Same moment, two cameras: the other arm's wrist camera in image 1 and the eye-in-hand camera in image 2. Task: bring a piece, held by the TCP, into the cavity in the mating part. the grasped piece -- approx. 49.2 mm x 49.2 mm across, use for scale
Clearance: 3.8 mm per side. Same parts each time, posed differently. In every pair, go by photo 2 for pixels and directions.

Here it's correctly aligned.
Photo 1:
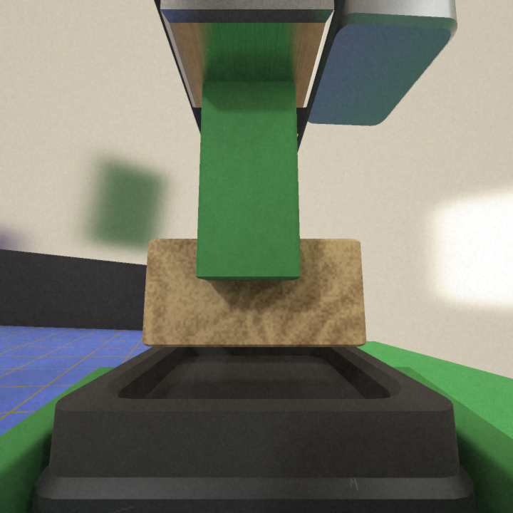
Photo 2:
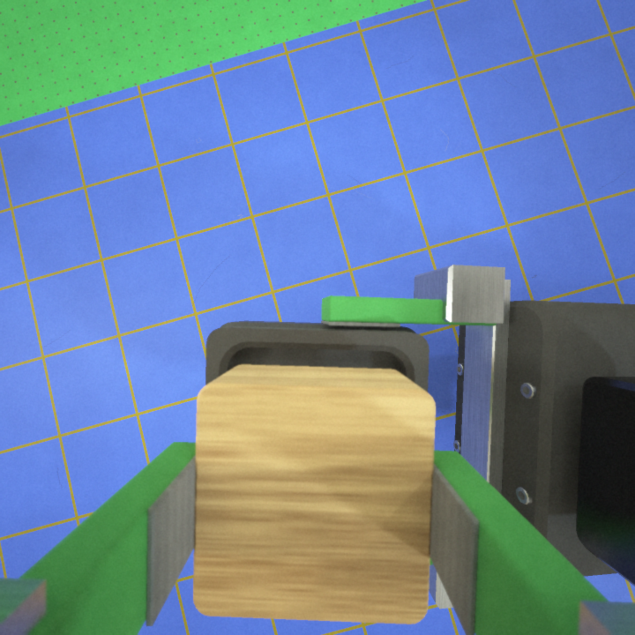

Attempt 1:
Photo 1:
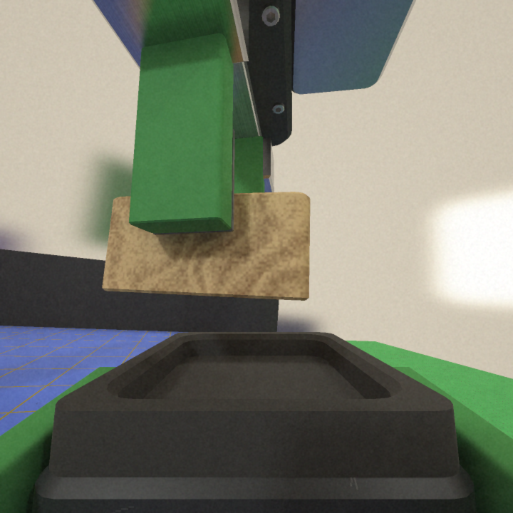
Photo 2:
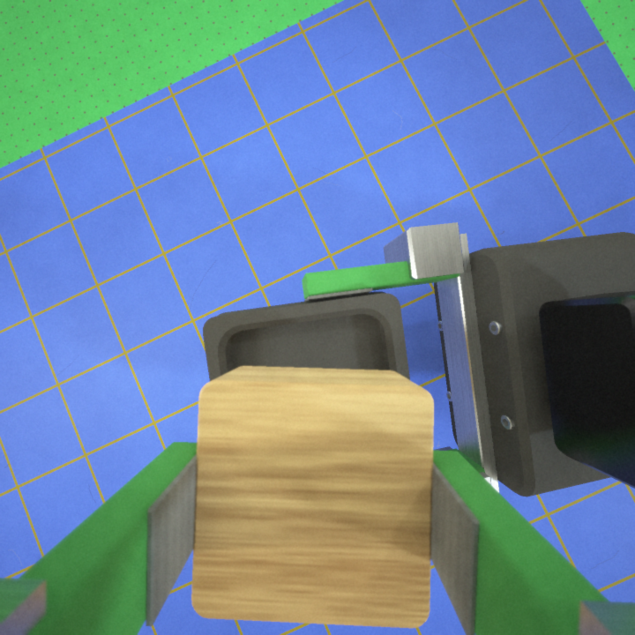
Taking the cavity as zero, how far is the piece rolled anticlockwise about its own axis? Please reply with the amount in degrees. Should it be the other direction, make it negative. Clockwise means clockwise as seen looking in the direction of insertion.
-9

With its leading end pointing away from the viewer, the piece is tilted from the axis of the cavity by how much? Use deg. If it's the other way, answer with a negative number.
2

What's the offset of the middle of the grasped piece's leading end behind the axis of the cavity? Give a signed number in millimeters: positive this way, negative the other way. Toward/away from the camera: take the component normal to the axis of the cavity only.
9

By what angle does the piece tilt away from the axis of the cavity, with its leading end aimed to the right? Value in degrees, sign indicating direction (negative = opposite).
0

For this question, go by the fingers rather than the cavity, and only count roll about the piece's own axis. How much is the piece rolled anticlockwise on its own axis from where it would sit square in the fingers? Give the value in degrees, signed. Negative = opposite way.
0

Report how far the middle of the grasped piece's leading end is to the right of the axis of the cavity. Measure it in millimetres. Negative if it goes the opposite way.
1
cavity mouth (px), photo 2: (312, 403)

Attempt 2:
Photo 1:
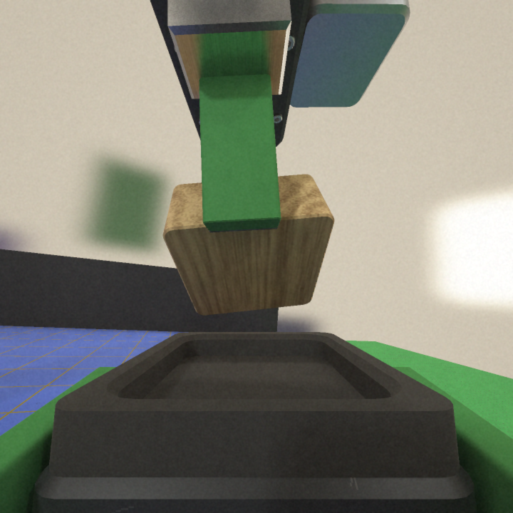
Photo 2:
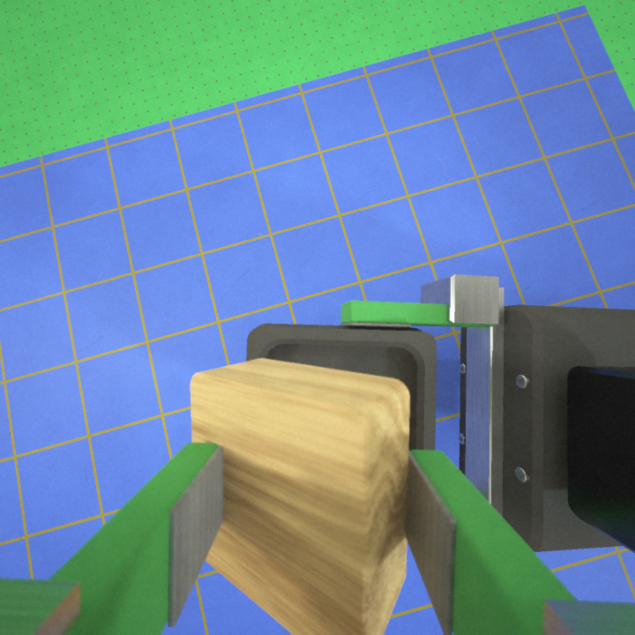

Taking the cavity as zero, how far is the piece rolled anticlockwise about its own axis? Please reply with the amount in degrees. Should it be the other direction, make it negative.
0

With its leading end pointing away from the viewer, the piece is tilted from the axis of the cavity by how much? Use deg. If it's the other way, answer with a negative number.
-1

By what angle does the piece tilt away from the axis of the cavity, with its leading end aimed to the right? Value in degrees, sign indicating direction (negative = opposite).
35

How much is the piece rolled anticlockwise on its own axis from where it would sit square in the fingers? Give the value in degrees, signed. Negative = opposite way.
2

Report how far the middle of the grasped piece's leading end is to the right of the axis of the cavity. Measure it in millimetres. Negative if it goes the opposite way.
-7
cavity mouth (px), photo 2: (339, 424)

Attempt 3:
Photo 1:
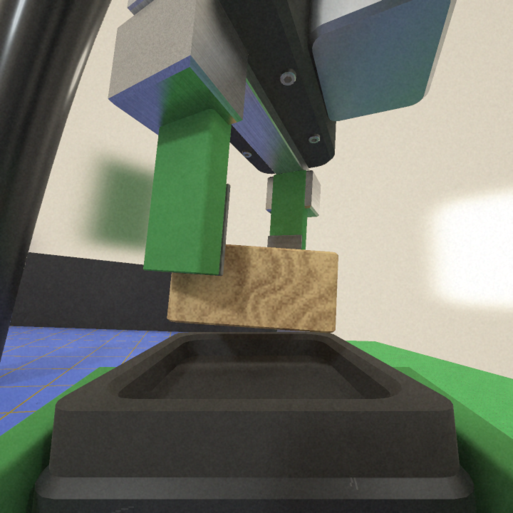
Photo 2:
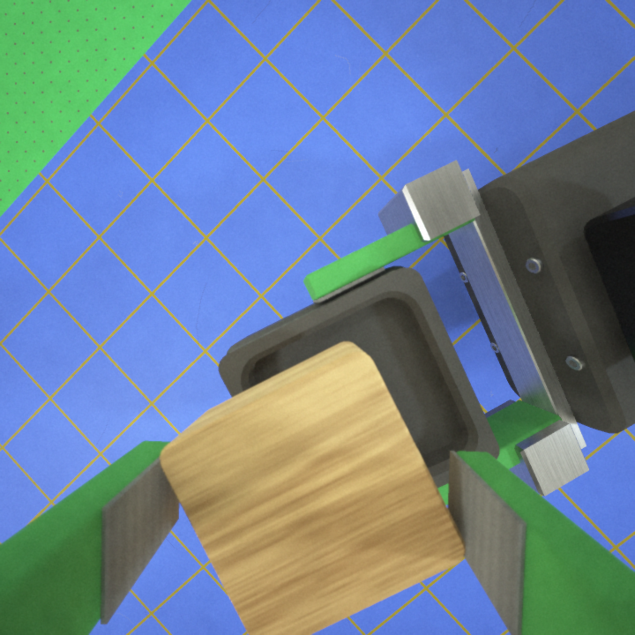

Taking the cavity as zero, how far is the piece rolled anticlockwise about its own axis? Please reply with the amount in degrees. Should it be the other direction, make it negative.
1

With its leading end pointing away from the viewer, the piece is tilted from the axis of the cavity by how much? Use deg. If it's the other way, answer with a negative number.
5

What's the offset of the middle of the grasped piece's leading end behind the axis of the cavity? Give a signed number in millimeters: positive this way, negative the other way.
6

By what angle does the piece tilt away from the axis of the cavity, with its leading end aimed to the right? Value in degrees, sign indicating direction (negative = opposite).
-1

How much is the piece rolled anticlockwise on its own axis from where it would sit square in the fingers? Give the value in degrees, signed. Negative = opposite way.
29

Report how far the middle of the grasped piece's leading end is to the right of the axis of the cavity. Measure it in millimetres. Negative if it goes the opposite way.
-15
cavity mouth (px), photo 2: (359, 410)
